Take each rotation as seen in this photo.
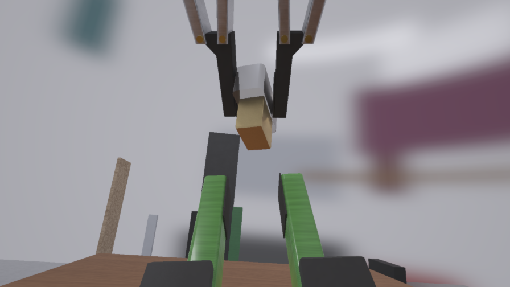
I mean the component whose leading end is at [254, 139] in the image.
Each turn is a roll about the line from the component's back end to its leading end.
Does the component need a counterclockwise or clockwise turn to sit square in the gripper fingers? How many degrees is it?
12° clockwise
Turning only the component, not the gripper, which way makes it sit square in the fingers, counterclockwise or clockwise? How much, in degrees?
12° clockwise
